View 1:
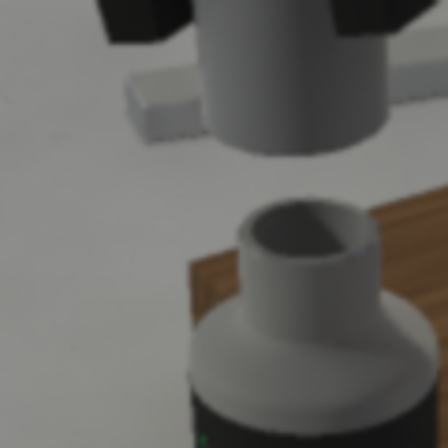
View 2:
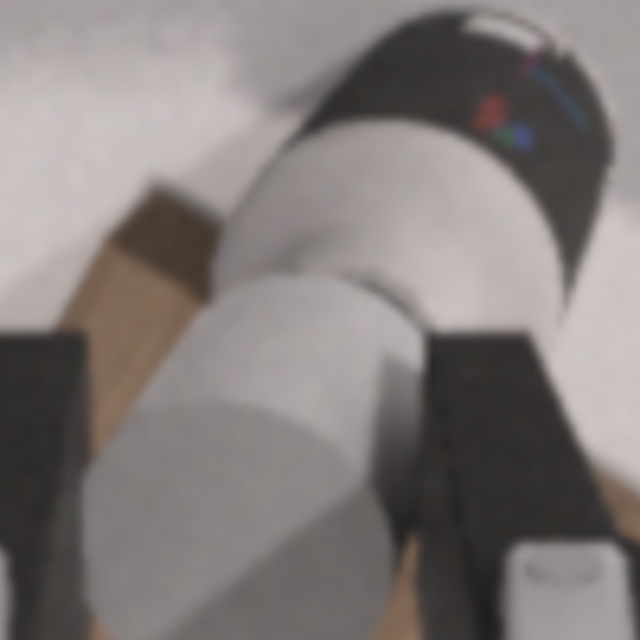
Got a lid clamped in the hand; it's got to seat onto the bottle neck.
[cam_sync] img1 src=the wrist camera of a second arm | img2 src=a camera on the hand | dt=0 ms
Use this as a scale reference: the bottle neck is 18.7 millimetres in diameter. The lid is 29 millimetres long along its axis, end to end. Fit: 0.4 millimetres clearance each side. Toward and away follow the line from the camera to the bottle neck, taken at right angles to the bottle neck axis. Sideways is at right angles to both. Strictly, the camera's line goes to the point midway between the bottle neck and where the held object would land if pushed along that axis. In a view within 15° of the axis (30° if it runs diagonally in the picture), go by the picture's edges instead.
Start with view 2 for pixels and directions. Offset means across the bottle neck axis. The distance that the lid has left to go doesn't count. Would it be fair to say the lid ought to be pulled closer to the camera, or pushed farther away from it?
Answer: pushed
